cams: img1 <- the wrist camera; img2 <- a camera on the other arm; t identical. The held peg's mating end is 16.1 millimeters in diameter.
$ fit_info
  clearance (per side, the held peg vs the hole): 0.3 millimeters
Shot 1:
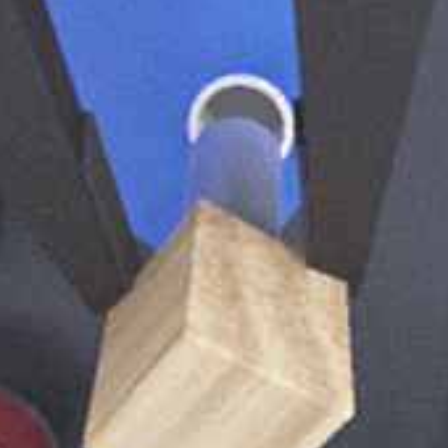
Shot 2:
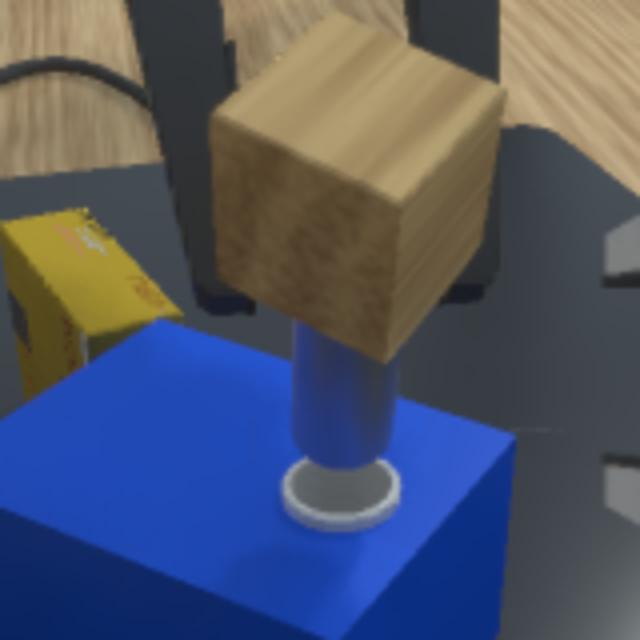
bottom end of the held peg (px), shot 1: (236, 156)
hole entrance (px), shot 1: (240, 128)
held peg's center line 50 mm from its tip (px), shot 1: (223, 350)
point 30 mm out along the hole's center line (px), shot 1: (229, 168)
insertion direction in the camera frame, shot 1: [-0.05, -0.32, 0.94]
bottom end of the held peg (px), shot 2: (342, 428)
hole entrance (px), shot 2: (341, 483)
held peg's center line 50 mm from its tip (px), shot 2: (357, 197)
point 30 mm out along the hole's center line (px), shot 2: (342, 325)
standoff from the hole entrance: 12.6 mm
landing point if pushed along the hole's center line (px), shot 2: (342, 491)
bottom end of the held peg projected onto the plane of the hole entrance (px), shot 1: (240, 141)
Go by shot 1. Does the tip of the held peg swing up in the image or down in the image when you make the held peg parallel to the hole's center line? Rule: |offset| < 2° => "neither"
down
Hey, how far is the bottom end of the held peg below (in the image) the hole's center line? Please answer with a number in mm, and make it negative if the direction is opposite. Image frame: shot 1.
2.3
